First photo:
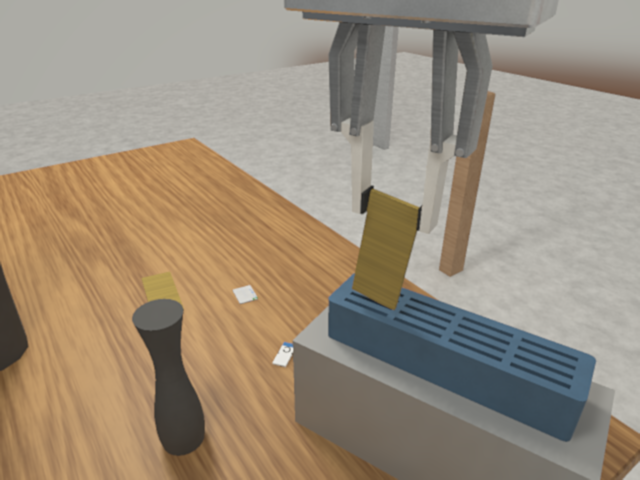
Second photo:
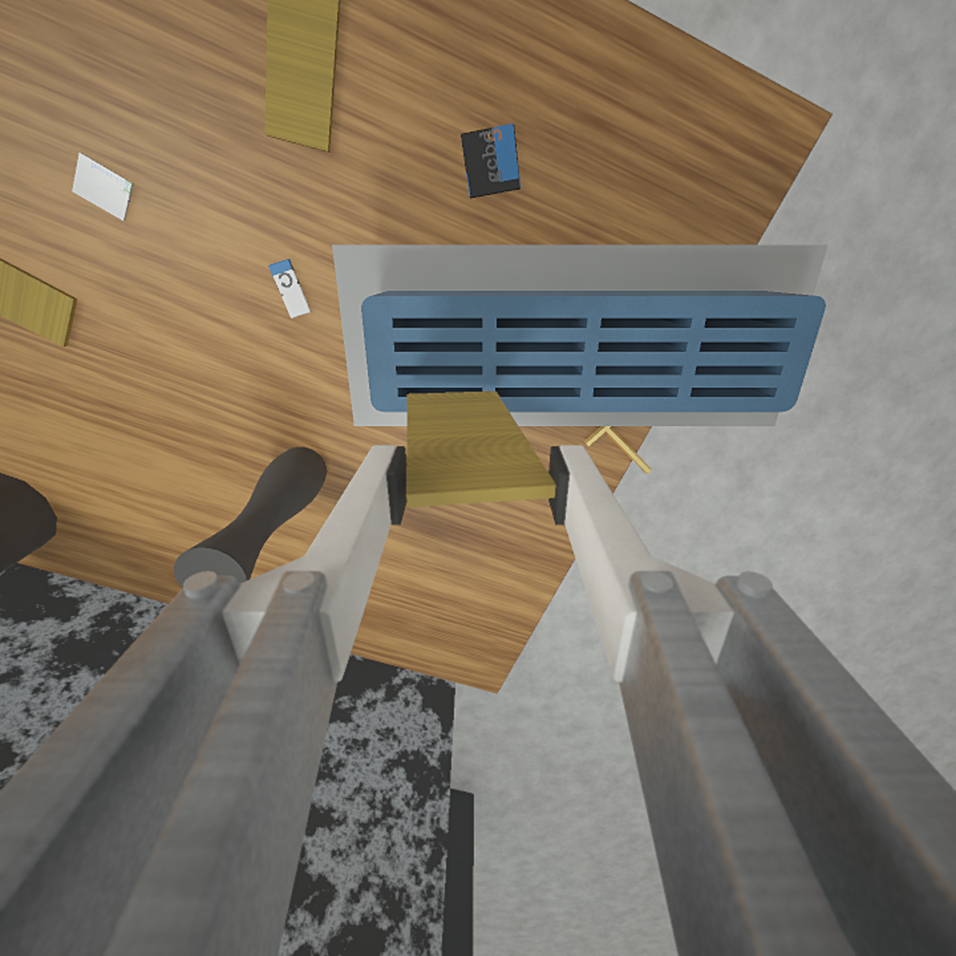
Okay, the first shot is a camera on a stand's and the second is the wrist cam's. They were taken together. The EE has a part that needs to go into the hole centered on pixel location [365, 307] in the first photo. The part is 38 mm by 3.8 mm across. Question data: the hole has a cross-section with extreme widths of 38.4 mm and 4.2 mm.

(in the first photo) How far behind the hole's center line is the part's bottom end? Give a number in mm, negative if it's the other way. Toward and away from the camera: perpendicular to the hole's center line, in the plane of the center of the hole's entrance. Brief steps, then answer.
The first photo: leading end at (373, 298), hole at (365, 307)
The second photo: leading end at (452, 396), hole at (440, 392)
Let g be the gap along the axis, d the offset away from the first photo's camera, and s the offset to the right in the first photo
s ≈ 5.7 mm
In the first photo it looks 7.1 mm out along the axis: 0.79 g + 0.61 d - 0.01 s = 7.1
In the second photo it looks 0.2 mm out along the axis: 0.26 g - 0.7 d - 0.67 s = 0.2
Solving: g = 10.5 mm, d = -1.8 mm
Answer: -1.8
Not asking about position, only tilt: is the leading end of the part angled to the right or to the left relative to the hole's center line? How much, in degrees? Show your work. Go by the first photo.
Leading end at (373, 298)
50 mm back along its center line: (385, 247)
If it were straight, that would be at (377, 243)
The difference has a component of 8.0 px to the right
At about 1.39 px/mm, that's 8.0 / 1.39 = 5.8 mm
Its tail end leans asin(5.8 / 50) = 7° that way, so its leading end points to the left
Answer: 7° left
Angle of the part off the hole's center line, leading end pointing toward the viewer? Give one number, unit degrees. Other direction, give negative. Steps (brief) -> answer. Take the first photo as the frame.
If it were straight, the part would be seen about 53° from end-on
It's seen about 49° from end-on
Its tail end leans 53 - 49 = 4° toward the viewer, so its leading end points away from the viewer
Answer: -4
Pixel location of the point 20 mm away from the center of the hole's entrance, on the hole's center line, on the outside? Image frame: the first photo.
(367, 286)
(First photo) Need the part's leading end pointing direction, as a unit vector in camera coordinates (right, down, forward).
[-0.11, 0.81, 0.58]
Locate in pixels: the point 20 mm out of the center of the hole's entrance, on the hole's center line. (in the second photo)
(436, 404)
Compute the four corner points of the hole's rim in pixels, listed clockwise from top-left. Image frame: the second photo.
(397, 387), (482, 387), (482, 397), (397, 397)
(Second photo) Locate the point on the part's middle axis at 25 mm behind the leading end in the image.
(457, 414)
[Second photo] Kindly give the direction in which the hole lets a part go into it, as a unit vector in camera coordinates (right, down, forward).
[0.00, -0.43, 0.90]
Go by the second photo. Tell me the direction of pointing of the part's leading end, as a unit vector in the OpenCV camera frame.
[-0.14, -0.44, 0.89]
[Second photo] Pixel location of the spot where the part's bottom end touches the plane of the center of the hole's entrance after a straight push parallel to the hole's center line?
(453, 390)
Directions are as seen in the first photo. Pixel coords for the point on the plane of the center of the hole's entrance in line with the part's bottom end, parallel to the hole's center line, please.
(372, 309)
